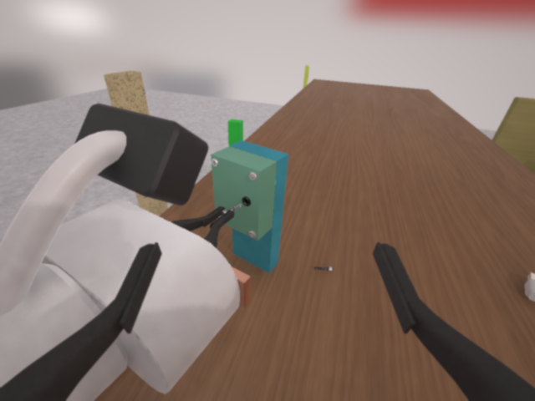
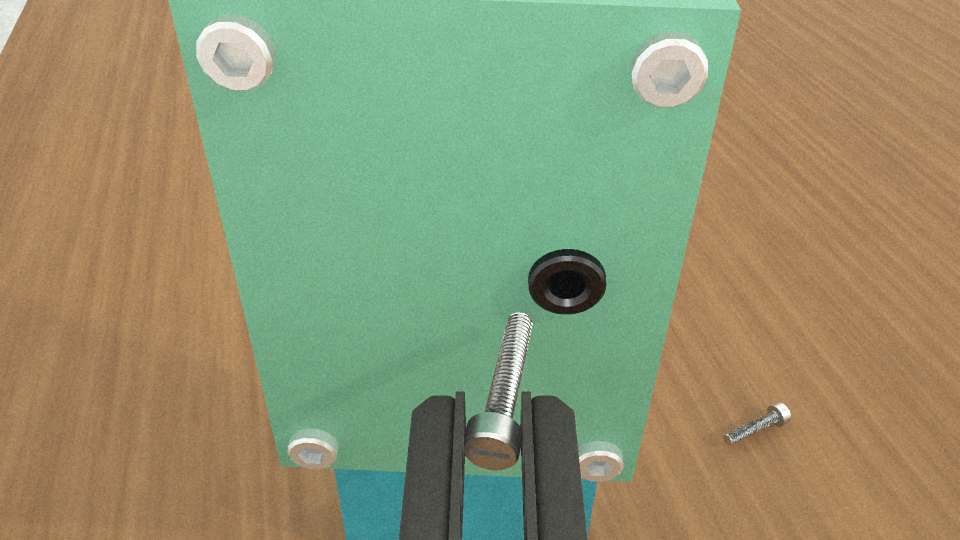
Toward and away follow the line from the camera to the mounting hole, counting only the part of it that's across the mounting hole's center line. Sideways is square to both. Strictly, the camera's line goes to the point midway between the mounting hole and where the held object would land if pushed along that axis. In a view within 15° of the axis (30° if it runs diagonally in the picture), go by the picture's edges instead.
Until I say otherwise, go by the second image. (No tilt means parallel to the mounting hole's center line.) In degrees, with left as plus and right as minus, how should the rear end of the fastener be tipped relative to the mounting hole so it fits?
-9°
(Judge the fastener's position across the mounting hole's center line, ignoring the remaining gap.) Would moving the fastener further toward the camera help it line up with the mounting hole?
Yes
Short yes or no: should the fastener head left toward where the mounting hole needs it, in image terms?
No
